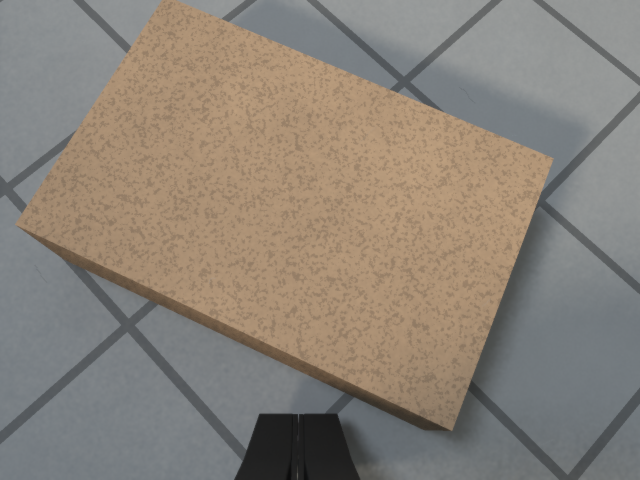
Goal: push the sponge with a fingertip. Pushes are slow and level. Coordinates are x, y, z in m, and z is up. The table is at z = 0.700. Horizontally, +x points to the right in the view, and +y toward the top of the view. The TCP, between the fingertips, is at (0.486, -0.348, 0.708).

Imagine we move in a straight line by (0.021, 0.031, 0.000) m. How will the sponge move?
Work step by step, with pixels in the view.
The push goes from (298, 446) to (378, 319).
In the view, it goes mostly up.
The center of mass is at (293, 212). Projected to the push's height, it's at (294, 220).
The push's line passes right of the center of mass.
Pushing up, right of the center of mass, turns it counterclockwise.
Answer: It slides, and turns counterclockwise by about 20° (seen from above).
